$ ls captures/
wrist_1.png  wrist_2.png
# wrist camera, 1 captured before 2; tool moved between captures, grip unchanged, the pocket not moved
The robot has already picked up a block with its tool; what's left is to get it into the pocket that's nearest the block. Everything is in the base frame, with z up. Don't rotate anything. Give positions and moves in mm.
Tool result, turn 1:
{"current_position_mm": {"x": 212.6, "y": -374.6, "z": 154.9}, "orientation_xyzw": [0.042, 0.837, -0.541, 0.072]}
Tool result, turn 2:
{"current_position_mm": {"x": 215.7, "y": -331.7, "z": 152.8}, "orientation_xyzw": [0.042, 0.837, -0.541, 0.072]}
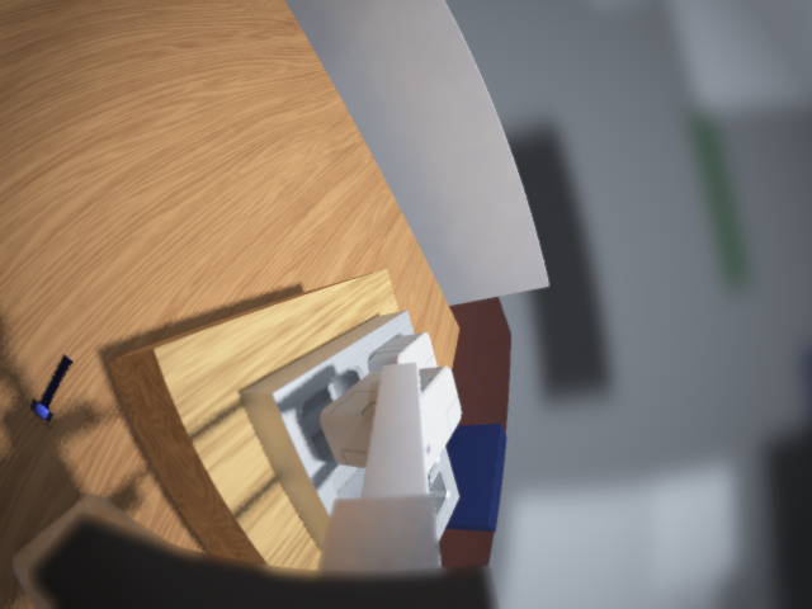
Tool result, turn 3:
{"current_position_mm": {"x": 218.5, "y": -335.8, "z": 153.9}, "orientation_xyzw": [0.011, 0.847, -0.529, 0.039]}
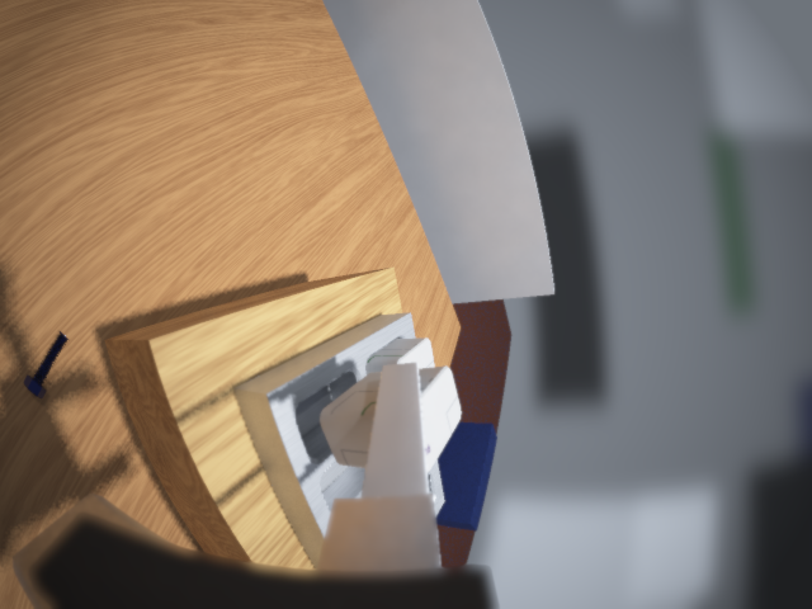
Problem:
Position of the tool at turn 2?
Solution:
{"x": 215.7, "y": -331.7, "z": 152.8}
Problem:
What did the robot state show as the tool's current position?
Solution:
{"x": 218.5, "y": -335.8, "z": 153.9}
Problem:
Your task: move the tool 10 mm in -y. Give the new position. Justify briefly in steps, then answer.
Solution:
Now at {"x": 218.5, "y": -335.8, "z": 153.9}
Move by {"x": 0.0, "y": -10.0, "z": 0.0}
x: 218.5 + 0.0 = 218.5
y: -335.8 - 10.0 = -345.8
z: 153.9 + 0.0 = 153.9
Answer: {"x": 218.5, "y": -345.8, "z": 153.9}
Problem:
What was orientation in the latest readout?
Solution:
[0.011, 0.847, -0.529, 0.039]
